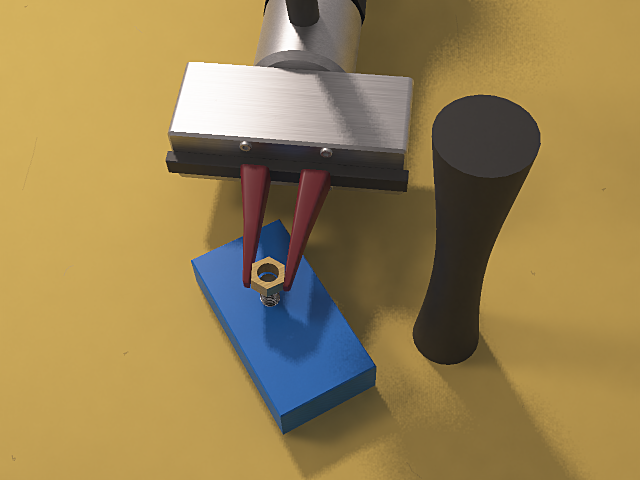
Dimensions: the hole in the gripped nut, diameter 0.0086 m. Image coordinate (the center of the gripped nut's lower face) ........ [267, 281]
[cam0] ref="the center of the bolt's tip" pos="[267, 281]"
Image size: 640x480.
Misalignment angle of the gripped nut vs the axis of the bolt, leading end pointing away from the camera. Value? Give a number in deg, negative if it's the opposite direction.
2
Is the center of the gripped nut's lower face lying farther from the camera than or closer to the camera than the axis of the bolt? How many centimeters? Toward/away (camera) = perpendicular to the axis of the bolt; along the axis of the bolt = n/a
0.0 cm
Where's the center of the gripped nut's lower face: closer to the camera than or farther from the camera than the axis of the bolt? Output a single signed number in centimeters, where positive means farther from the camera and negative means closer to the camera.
0.0
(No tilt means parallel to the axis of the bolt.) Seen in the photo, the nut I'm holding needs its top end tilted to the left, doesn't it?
Yes
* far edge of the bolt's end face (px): [266, 273]
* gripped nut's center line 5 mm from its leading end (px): [267, 274]
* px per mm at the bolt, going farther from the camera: 2.1
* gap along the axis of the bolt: 0.1 cm
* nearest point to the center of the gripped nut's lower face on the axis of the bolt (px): [267, 280]
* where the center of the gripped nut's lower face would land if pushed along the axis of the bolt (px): [267, 282]
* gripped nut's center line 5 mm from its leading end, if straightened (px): [266, 274]
